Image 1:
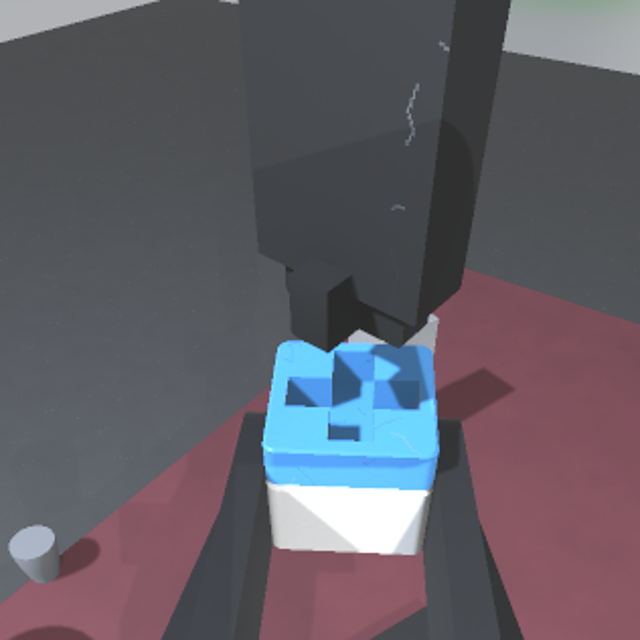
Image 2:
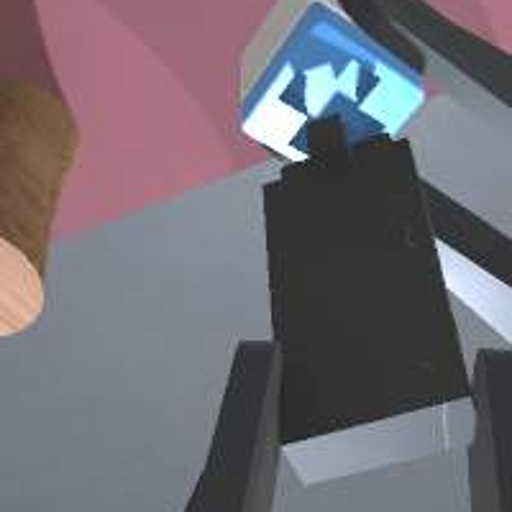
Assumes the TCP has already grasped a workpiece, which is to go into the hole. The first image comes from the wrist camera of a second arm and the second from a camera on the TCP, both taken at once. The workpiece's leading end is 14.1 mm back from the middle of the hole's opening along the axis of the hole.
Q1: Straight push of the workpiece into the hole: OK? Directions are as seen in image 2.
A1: Not yet. Twist the workpiece 36 degrees counterclockwise, as seen from its tail end. Then push it straight in.

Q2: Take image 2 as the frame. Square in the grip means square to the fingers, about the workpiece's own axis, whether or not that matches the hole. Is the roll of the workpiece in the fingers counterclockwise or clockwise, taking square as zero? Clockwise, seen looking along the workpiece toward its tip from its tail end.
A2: counterclockwise
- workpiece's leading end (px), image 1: (354, 311)
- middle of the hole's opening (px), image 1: (352, 393)
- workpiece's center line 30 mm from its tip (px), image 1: (365, 50)
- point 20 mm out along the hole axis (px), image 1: (357, 270)
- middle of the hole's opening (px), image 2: (332, 112)
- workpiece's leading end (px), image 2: (339, 162)
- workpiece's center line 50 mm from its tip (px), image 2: (375, 395)
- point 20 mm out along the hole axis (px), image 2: (342, 183)
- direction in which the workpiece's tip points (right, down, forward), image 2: [-0.07, -0.79, 0.60]
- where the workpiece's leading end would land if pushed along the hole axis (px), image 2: (332, 113)
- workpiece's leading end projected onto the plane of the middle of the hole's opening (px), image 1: (352, 393)
